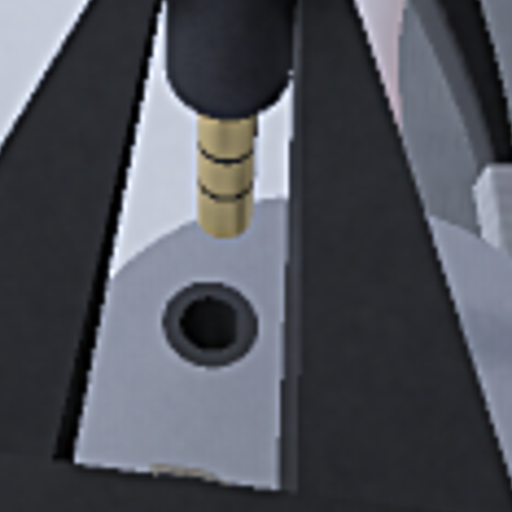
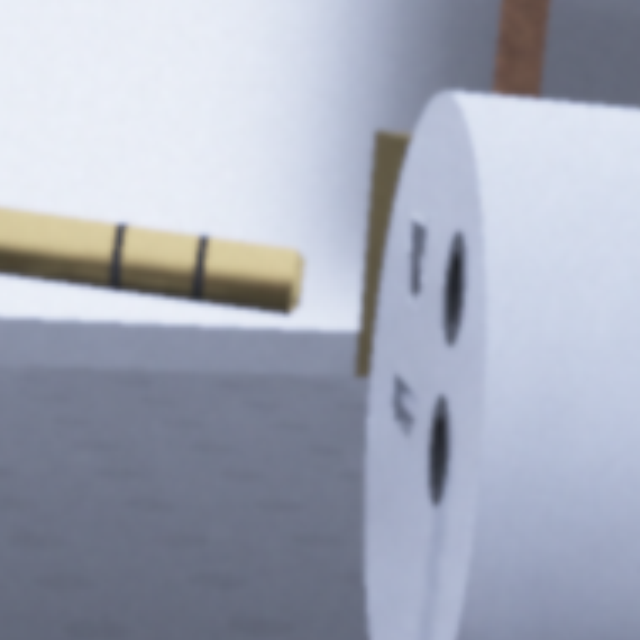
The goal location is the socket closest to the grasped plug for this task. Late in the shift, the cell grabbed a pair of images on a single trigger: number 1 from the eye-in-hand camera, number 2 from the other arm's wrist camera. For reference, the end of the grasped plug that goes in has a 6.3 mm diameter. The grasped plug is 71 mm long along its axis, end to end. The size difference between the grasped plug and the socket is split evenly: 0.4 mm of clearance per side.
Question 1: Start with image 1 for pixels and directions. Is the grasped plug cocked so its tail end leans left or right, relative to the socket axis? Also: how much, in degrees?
3° left
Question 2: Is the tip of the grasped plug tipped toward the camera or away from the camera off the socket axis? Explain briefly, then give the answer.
If it were straight, the grasped plug would be seen about 36° from end-on
It's seen about 29° from end-on
Its tail end leans 36 - 29 = 7° toward the camera, so its tip points away from the camera
Answer: Away
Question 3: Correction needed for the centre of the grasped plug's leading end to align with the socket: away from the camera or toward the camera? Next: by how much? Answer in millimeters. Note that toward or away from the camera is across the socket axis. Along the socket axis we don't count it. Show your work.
Image 1: tip at (224, 217), socket at (210, 324)
Image 2: tip at (303, 283), socket at (454, 288)
Let g be the gap along the axis, d the offset away from image 1's camera, and s the offset to the right in image 1
s ≈ 0.1 mm
In image 1 it looks 11.4 mm out along the axis: 0.54 g + 0.84 d = 11.4
In image 2 it looks 14.0 mm out along the axis: 0.98 g - 0.19 d + 0.03 s = 14.0
Solving: g = 15.0 mm, d = 3.9 mm
Answer: 3.9 mm toward
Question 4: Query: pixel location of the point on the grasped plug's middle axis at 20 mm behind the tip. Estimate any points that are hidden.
(227, 119)
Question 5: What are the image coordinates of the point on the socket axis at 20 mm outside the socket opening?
(223, 220)
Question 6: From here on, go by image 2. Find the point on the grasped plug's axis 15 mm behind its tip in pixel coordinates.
(141, 260)
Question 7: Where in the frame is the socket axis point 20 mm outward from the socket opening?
(247, 273)
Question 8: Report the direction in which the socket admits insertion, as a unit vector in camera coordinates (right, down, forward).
[0.98, 0.04, 0.19]
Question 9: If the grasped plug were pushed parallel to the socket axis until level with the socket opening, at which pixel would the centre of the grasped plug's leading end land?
(461, 295)
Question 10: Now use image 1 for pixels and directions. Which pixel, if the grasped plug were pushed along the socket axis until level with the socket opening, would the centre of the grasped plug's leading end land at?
(214, 294)
